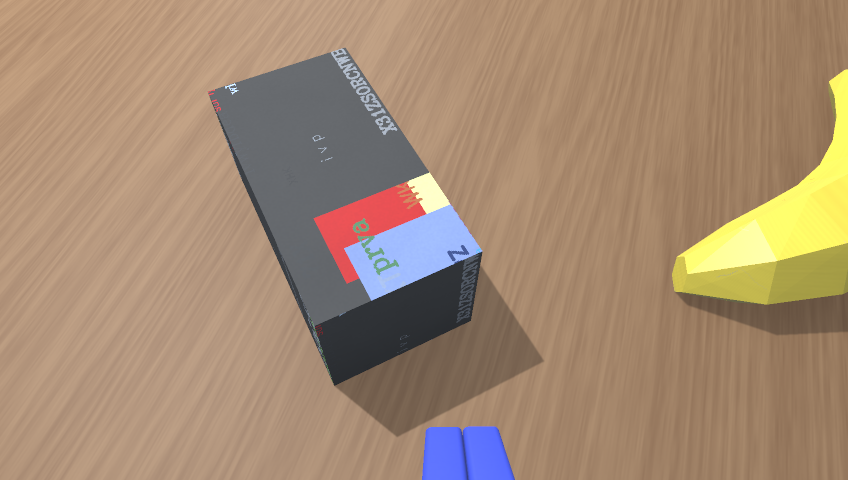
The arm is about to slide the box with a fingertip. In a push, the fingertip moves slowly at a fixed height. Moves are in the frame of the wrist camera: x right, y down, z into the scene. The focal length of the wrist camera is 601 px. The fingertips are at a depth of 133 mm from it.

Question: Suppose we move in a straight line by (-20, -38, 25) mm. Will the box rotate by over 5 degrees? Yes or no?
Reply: No

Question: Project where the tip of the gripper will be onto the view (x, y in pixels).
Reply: (379, 282)

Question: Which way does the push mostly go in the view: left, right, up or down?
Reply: up

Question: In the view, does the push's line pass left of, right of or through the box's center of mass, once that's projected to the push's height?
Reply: Through it

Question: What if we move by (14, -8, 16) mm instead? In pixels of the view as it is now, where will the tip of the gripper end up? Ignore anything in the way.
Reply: (514, 405)
